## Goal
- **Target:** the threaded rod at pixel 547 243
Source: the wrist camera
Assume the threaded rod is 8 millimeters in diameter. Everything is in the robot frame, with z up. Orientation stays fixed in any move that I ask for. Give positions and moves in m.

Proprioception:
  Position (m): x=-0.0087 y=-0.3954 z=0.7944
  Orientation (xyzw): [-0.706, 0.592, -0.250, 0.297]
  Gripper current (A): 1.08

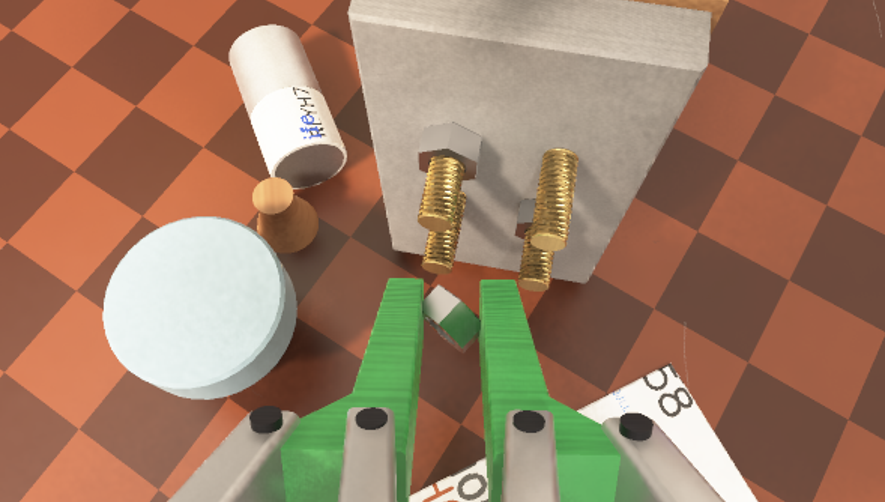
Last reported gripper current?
1.08 A
